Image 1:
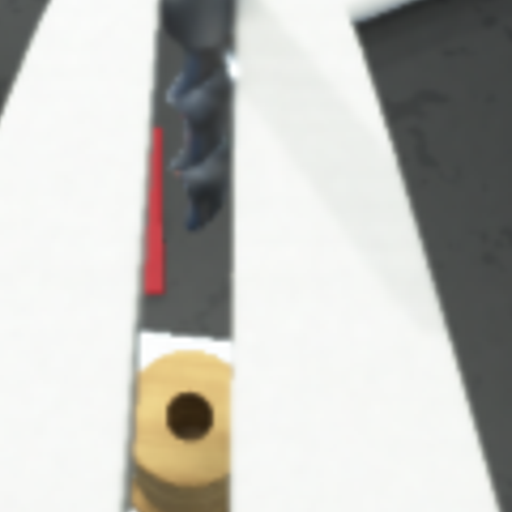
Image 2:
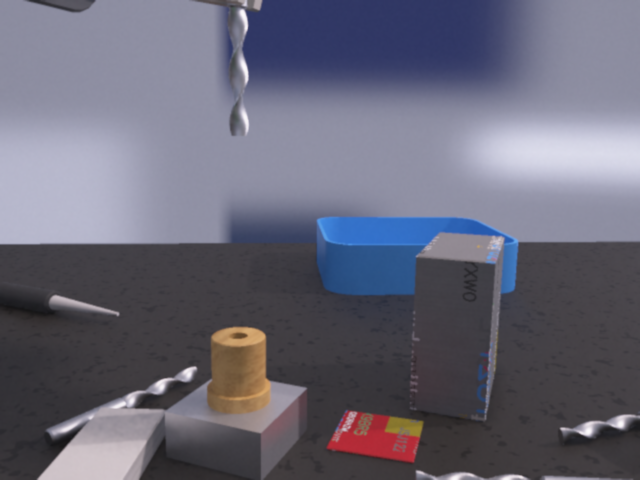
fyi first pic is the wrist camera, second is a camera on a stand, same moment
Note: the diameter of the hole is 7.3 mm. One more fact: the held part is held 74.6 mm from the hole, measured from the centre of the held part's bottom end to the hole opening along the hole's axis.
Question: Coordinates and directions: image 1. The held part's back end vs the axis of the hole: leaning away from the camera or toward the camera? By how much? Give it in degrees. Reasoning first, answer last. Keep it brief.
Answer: Lower end at (201, 205)
30 mm back along its center line: (199, 81)
If it were straight, that would be at (199, 81)
The difference has a component of 0.0 px toward the camera
At about 9.45 px/mm, that's 0.0 / 9.45 = 0.0 mm
Its back end leans asin(0.0 / 30) = 0° that way
Answer: 0 deg
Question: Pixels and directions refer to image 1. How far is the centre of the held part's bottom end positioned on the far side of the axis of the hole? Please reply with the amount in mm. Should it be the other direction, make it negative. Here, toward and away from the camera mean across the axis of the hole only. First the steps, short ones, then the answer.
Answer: Image 1: lower end at (201, 205), hole at (189, 416)
Image 2: lower end at (238, 135), hole at (238, 335)
Let g be the gap along the axis, d the offset away from image 1's camera, and s the offset to the right in image 1
s ≈ 2.3 mm
In image 1 it looks 21.9 mm out along the axis: 0.26 g + 0.96 d - 0.02 s = 21.9
In image 2 it looks 69.2 mm out along the axis: 0.94 g - 0.13 d - 0.31 s = 69.2
Solving: g = 74.7 mm, d = 2.6 mm
Answer: 2.6
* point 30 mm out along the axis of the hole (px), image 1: (187, 352)
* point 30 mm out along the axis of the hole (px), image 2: (237, 258)
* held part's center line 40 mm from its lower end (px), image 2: (237, 16)
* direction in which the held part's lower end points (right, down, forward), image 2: [-0.01, 0.98, 0.19]
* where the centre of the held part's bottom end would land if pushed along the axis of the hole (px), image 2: (241, 338)
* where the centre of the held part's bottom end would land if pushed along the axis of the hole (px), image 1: (204, 400)
